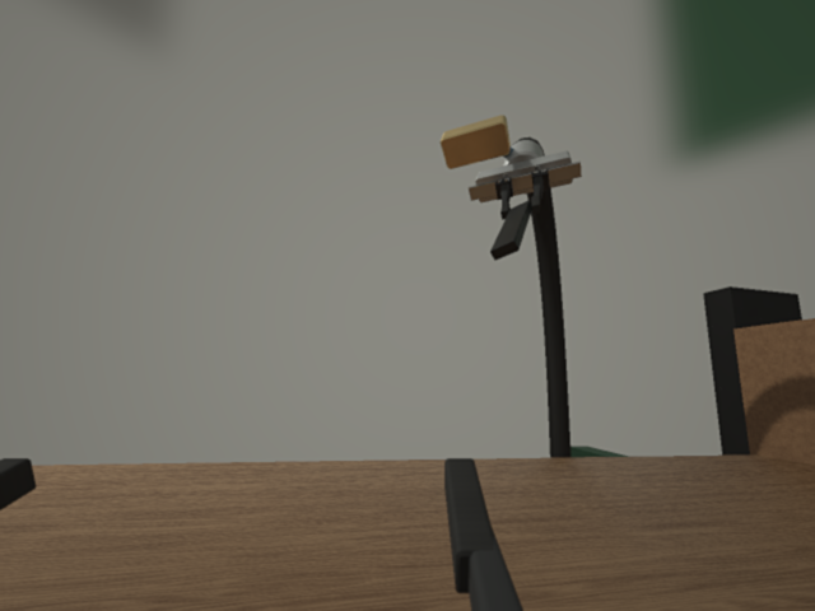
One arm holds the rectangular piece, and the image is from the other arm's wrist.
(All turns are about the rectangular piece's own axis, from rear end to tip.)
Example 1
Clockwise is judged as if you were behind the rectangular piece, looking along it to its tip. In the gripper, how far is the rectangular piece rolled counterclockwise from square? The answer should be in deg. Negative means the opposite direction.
-17

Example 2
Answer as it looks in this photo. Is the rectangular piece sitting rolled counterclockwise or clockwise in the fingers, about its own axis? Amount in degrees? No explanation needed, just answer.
counterclockwise, 17°

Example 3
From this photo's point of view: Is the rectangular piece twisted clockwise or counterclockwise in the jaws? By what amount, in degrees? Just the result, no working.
counterclockwise, 17°

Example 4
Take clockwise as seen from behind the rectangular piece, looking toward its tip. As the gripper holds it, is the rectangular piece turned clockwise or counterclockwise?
clockwise
